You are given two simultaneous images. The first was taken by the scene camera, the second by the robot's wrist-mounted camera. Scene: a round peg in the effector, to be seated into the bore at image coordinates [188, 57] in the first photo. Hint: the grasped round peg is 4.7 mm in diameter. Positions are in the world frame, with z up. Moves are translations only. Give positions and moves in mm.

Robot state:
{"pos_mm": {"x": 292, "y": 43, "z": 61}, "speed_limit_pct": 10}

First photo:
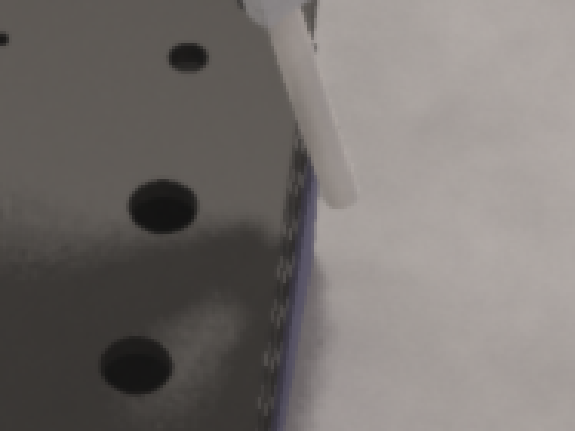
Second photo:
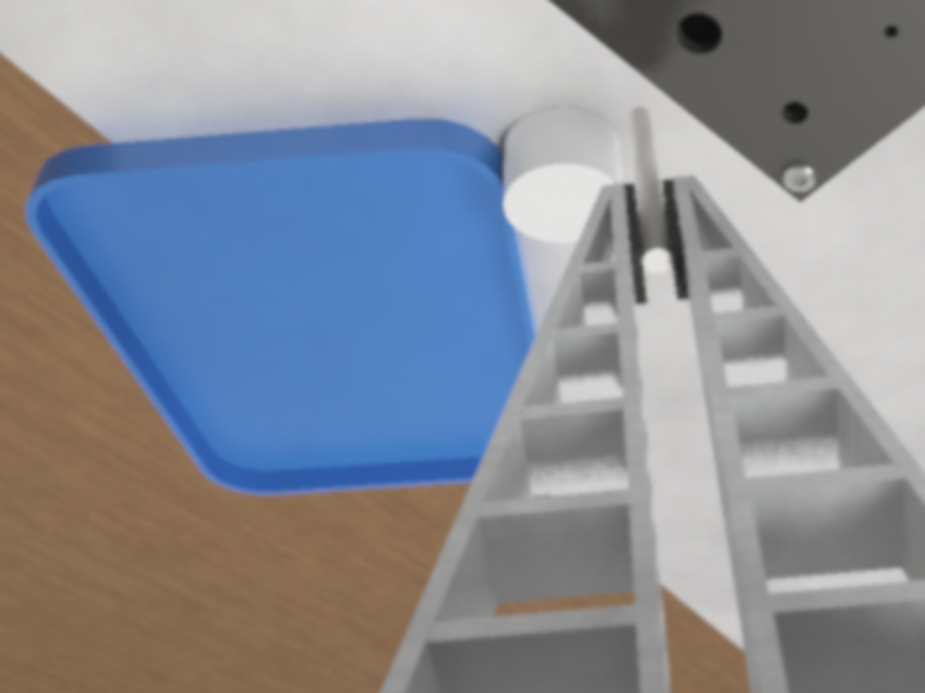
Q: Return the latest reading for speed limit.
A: 10%
